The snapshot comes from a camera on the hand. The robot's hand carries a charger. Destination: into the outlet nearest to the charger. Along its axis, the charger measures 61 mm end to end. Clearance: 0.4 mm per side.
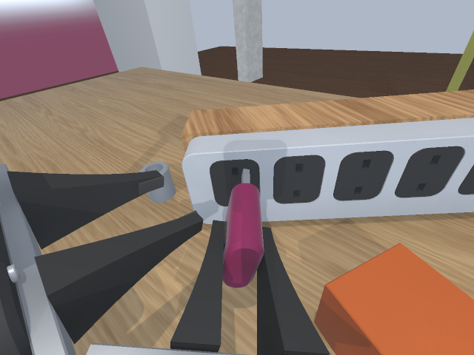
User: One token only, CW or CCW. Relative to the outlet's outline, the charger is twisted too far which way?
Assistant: CW
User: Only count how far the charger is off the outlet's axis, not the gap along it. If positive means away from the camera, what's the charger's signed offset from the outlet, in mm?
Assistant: -1 mm
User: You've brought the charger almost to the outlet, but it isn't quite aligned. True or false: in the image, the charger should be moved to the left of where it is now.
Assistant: True
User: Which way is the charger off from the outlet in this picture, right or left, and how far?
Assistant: Right, 4 mm
